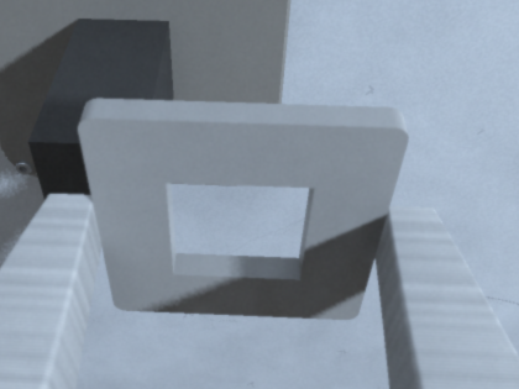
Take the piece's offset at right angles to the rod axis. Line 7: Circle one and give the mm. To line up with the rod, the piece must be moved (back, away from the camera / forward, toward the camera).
Back, away from the camera, 12.9 mm

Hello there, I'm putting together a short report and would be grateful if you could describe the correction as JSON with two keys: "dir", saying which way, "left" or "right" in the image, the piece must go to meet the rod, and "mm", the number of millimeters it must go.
{"dir": "left", "mm": 25.5}

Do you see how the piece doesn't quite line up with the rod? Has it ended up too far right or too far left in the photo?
It's ended up too far right.

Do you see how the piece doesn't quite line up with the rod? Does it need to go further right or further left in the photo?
It needs to go further left.
